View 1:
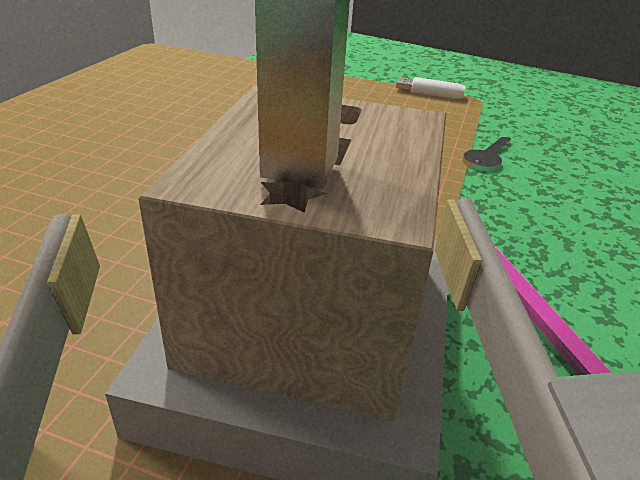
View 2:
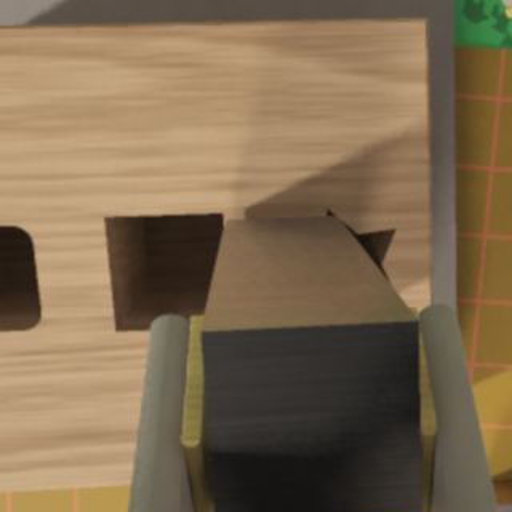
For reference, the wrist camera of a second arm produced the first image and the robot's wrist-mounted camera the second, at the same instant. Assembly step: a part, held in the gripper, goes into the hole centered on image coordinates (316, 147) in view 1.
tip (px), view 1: (300,166)
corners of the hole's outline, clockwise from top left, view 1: (295,130), (351,139), (340,165), (278,155)
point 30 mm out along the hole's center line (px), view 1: (323,28)
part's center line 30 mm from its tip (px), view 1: (303,36)
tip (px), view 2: (284,272)
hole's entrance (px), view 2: (168,273)
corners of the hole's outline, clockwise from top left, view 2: (103,216), (223,212), (231,327), (115,332)
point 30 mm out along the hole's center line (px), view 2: (135,316)
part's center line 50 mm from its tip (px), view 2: (302,360)
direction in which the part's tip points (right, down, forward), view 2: [-0.14, -0.26, 0.96]
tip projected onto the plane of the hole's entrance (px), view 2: (284,270)
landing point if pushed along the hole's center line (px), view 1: (300,174)
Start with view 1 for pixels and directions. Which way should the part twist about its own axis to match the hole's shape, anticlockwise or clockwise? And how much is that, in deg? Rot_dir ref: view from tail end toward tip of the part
0°
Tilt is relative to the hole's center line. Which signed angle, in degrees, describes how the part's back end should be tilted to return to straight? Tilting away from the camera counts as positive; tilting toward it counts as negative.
+2°
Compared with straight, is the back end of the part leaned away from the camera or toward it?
Toward the camera
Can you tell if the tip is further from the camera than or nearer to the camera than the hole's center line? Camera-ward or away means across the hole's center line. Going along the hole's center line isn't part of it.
nearer
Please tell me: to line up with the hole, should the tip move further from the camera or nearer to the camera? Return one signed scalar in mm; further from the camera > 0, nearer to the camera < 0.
15
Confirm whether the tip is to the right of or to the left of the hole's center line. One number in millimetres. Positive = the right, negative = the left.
-4
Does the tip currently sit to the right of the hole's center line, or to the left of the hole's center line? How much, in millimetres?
left, 4 mm
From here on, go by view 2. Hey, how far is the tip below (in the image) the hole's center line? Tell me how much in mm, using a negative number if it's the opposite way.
0
